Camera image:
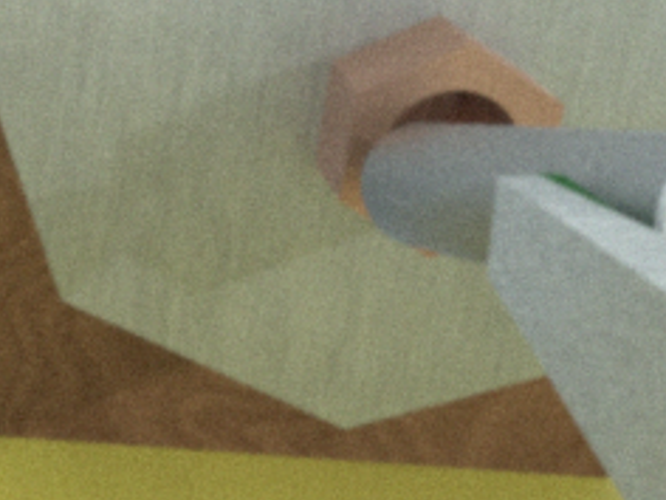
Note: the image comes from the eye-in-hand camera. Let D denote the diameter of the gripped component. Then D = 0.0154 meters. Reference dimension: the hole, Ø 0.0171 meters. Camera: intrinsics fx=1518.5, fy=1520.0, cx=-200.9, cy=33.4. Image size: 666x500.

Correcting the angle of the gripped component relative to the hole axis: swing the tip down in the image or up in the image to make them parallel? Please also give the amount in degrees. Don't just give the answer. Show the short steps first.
Tip at [423, 185]
50 mm back along its center line: [634, 215]
If it were straight, that would be at [606, 406]
The difference has a component of 176.9 px up in the image
At about 9.91 px/mm, that's 176.9 / 9.91 = 17.9 mm
Its rear end leans asin(17.9 / 50) = 21° that way, so its tip points down in the image
Final answer: 21° up
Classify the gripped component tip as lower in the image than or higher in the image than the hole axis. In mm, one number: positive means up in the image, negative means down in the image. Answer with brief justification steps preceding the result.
Tip at [423, 185], hole at [450, 153]
Gap along the axis ≈ 5.9 mm
Pushed straight in, it lands at [407, 166]
Its miss has a component of 13.8 px down in the image
Scale that way ≈ 7.34 px/mm
Offset = 13.8 / 7.34 = 1.9 mm
Final answer: -1.9
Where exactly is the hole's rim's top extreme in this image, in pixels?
[459, 90]
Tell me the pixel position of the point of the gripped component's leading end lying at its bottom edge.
[423, 247]
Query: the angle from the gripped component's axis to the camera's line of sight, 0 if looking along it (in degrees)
21
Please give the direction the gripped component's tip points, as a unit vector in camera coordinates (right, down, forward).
[0.03, 0.05, 1.00]
